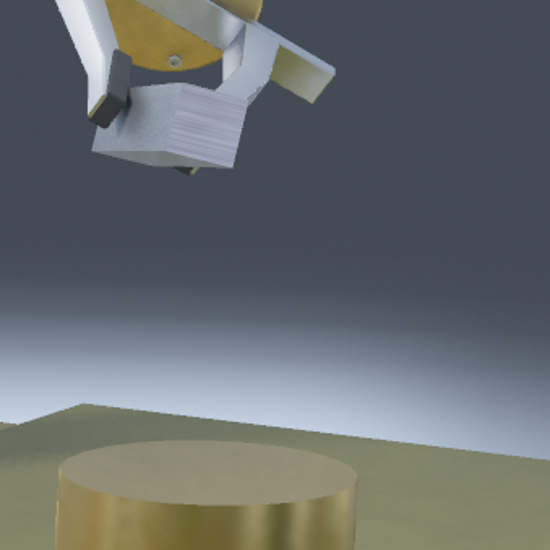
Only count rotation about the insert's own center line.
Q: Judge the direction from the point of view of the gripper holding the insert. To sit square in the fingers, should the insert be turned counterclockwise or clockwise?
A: counterclockwise
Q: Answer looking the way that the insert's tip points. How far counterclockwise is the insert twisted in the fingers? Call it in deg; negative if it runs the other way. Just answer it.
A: -15
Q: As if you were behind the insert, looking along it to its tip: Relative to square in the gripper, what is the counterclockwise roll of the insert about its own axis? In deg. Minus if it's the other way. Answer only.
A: -15
